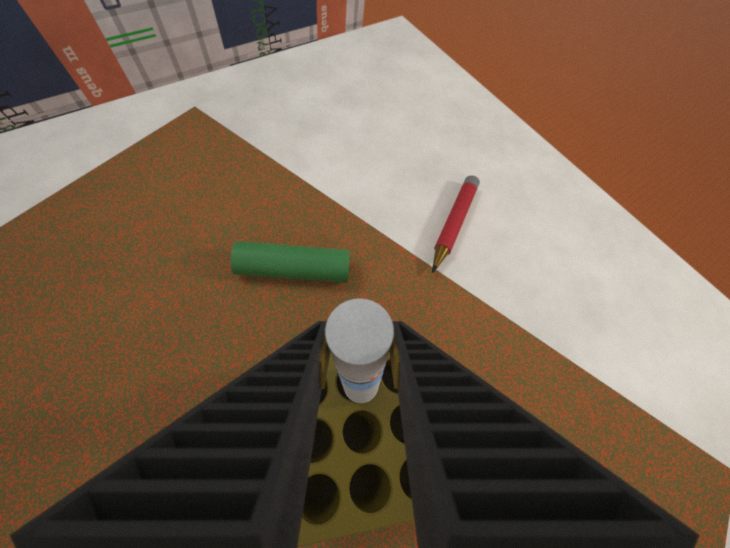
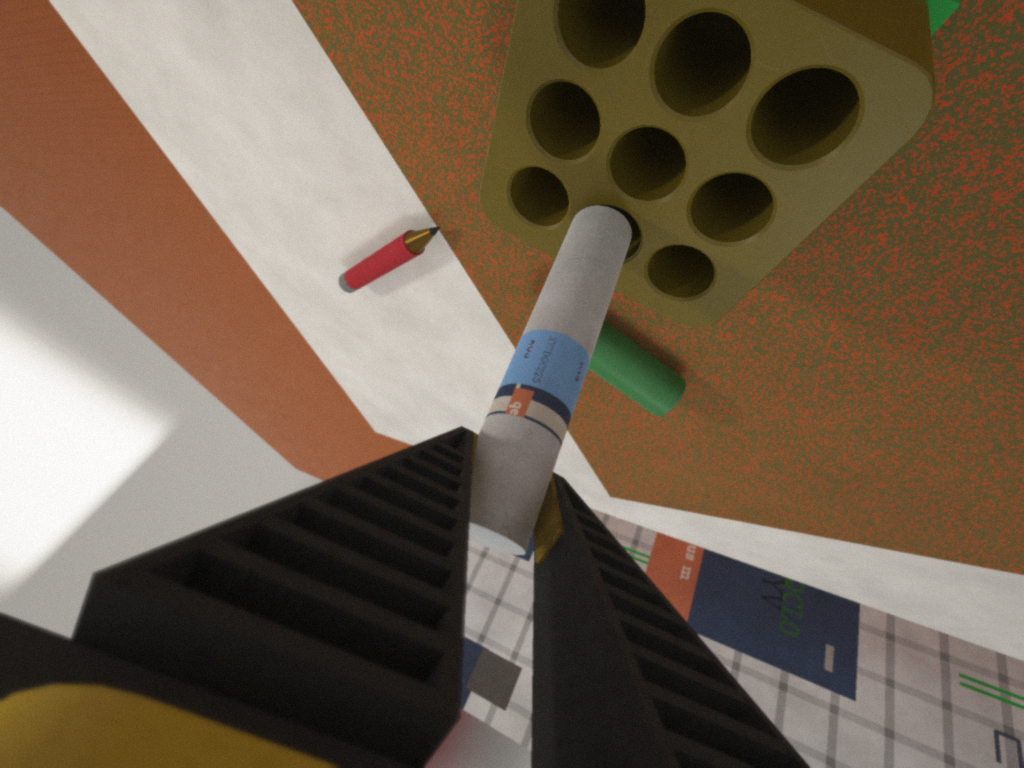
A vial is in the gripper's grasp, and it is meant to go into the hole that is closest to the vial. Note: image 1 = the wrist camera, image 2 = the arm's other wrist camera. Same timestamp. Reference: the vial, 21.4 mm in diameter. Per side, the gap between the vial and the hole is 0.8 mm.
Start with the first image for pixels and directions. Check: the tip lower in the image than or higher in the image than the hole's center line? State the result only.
lower
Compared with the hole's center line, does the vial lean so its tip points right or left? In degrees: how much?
6° right
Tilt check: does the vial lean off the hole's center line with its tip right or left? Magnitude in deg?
6° right
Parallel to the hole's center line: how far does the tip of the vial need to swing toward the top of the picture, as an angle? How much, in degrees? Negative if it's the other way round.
1
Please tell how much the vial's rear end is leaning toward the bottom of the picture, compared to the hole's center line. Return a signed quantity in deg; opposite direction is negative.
-1
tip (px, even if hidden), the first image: [361, 384]
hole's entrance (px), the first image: [355, 381]
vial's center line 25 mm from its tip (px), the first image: [360, 377]
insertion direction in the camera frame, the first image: [-0.10, 0.43, 0.90]
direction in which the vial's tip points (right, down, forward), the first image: [0.00, 0.45, 0.89]
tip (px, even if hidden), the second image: [601, 230]
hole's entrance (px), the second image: [608, 236]
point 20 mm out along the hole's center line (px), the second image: [589, 271]
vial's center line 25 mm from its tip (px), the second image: [582, 280]
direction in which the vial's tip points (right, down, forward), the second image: [0.35, -0.81, 0.47]
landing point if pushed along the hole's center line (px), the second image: [603, 226]
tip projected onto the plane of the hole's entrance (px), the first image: [360, 385]
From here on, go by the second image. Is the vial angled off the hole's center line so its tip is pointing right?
no
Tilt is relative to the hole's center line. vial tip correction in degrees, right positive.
6
